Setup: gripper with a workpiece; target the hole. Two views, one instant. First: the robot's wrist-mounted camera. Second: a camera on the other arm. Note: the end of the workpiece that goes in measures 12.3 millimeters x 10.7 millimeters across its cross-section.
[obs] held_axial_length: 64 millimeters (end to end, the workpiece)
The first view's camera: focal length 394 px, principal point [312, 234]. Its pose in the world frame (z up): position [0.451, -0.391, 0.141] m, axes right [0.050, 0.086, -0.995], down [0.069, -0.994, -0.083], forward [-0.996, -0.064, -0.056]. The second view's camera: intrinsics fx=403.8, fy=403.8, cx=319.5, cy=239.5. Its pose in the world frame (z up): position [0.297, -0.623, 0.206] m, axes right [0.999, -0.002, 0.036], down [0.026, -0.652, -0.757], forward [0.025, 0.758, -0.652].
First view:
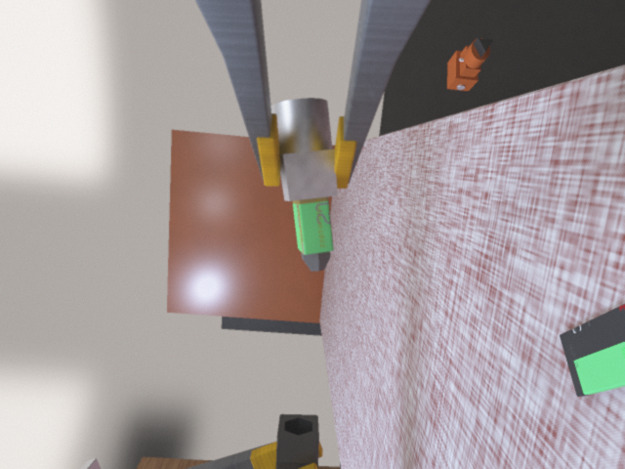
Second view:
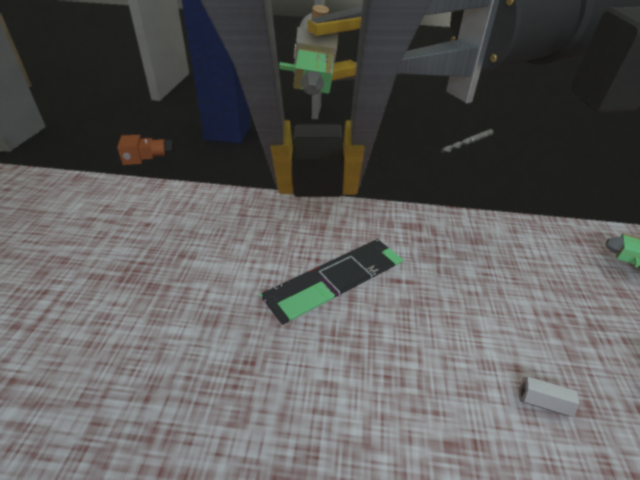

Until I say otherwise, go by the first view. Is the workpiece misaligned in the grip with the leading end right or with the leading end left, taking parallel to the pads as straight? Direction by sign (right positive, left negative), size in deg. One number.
8
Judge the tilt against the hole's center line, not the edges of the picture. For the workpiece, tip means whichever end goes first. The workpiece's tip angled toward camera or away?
away
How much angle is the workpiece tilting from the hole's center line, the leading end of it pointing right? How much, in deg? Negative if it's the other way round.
8
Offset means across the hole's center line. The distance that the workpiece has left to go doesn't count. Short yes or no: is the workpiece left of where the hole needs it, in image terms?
No
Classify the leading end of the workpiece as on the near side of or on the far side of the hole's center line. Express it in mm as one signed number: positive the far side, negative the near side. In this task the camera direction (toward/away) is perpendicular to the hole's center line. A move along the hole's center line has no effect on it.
3.6
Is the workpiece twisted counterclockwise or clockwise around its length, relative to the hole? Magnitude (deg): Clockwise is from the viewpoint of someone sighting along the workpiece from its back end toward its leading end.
8 degrees counterclockwise
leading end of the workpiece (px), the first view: [317, 269]
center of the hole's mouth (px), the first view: [298, 426]
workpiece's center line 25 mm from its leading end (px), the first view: [310, 207]
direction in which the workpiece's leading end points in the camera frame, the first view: [0.11, 0.99, 0.11]
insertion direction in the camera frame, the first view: [-0.04, 1.00, 0.07]
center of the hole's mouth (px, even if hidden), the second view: [318, 143]
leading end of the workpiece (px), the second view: [311, 89]
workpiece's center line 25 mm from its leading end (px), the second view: [314, 64]
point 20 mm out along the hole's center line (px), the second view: [318, 119]
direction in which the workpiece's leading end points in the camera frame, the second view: [-0.05, 0.79, -0.61]
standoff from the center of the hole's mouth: 62.7 mm
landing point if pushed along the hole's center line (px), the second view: [309, 155]
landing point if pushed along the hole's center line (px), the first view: [311, 421]
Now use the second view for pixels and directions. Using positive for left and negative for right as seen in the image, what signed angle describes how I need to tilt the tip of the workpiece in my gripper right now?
-2°
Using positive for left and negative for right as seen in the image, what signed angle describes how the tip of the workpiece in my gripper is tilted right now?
2°
